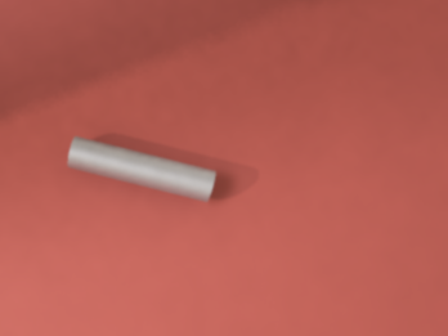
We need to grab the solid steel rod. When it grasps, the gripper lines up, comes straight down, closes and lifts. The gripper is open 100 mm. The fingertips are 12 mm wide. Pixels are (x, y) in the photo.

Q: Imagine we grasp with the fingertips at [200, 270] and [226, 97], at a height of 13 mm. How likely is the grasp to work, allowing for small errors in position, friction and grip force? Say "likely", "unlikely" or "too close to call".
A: too close to call
